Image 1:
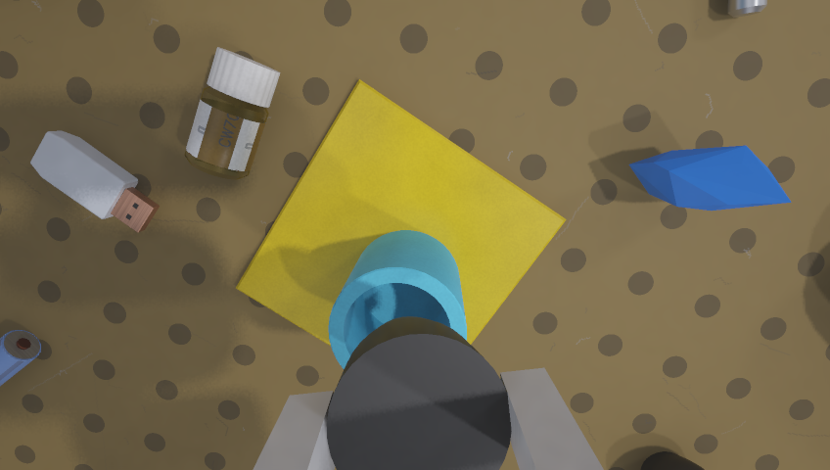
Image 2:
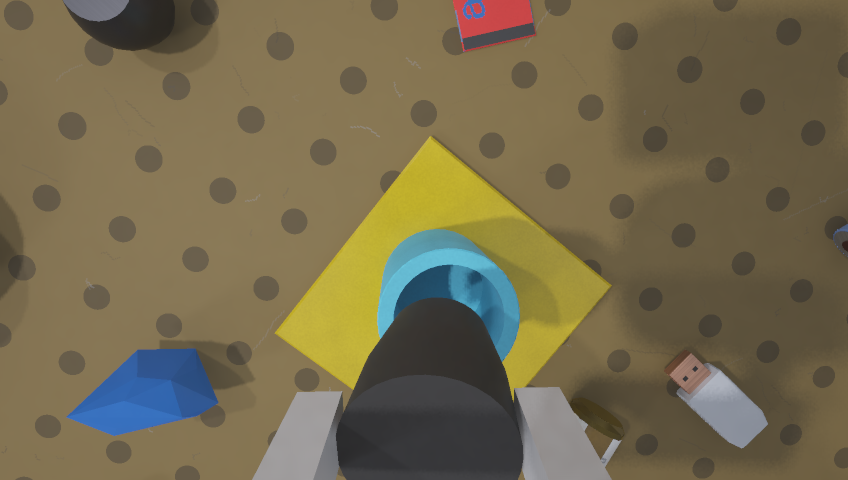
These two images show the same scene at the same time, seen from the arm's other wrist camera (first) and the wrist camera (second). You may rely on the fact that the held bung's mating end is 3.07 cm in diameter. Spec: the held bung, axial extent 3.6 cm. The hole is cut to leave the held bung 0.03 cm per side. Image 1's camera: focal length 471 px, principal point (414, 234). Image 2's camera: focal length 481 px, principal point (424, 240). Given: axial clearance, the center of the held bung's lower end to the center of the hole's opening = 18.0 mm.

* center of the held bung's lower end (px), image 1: (409, 364)
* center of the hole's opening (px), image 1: (397, 334)
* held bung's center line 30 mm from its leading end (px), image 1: (418, 413)
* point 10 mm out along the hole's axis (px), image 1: (394, 350)
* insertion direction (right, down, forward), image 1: [0.05, -0.24, 0.97]
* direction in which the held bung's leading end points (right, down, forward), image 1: [-0.07, -0.03, 1.00]
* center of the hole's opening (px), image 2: (449, 319)
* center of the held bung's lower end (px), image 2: (438, 342)
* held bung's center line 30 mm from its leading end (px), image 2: (430, 431)
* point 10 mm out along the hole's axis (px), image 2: (453, 331)
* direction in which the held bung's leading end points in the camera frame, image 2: [0.08, -0.34, 0.94]
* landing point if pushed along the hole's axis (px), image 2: (433, 319)
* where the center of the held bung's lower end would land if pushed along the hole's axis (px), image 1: (412, 332)
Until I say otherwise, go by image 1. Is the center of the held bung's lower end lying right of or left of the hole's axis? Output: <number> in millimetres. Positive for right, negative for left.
4.4
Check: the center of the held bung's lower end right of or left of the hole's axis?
right
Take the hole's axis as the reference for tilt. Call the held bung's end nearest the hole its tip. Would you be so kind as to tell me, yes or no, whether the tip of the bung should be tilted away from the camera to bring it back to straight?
No
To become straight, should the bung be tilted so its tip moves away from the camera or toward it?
It should be tilted so its tip moves toward the camera.
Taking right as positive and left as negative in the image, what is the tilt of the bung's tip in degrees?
-5°
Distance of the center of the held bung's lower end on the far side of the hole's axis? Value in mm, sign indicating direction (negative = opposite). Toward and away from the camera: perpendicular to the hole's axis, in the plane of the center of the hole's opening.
-1.1
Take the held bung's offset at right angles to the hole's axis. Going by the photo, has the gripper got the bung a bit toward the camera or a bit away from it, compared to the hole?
A bit toward the camera, 1.1 mm.
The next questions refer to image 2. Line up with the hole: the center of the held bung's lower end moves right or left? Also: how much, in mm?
right, 4.3 mm
